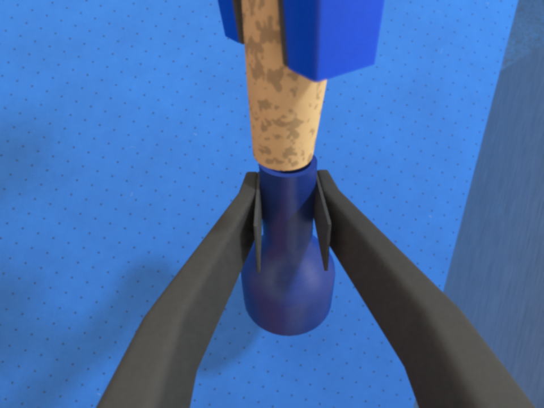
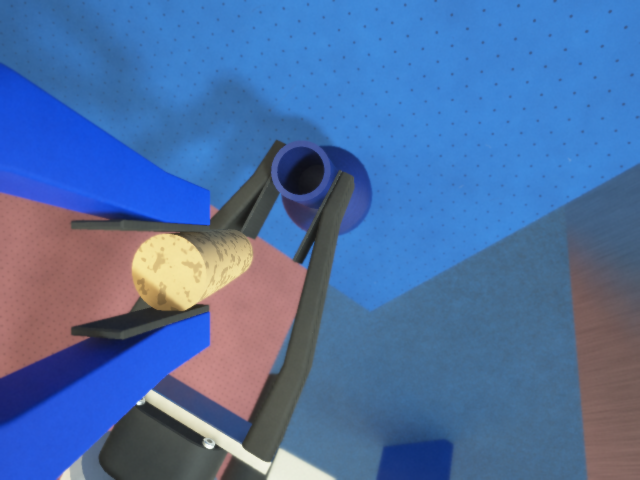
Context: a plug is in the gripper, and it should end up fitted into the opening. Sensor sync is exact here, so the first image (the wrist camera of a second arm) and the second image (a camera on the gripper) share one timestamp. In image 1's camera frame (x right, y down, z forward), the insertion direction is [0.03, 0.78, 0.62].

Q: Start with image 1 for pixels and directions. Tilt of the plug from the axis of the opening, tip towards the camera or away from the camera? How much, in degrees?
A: away, 5°
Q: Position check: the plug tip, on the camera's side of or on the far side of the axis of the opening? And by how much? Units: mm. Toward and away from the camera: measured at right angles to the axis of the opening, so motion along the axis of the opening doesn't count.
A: camera's side, 38.0 mm
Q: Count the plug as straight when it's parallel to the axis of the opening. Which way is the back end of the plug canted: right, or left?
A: It's canted right.
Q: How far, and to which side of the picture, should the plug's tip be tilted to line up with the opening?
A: 3° to the right
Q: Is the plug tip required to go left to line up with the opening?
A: no
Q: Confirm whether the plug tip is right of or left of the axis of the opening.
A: left
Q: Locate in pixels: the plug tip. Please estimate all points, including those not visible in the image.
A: (282, 152)
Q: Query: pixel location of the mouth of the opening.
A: (287, 160)
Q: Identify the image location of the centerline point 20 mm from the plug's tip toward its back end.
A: (286, 82)
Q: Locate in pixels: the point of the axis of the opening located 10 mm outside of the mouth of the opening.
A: (287, 139)
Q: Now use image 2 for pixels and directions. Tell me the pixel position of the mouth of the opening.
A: (300, 170)
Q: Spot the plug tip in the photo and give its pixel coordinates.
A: (229, 252)
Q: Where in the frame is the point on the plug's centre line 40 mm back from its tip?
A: (170, 273)
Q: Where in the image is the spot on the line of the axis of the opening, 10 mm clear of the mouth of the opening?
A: (295, 166)
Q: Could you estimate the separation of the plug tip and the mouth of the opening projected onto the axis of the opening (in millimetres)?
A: 25.6 mm
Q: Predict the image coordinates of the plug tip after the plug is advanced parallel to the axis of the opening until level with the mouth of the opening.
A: (253, 250)
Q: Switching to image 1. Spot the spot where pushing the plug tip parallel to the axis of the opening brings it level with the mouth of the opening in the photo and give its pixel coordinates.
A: (283, 220)
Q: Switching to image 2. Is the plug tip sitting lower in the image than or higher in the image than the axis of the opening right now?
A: lower
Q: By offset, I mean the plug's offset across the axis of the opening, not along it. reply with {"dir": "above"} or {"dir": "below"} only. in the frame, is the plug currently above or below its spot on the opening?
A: {"dir": "below"}
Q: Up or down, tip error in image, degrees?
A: Up 5°
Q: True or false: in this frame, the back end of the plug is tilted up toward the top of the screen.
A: False
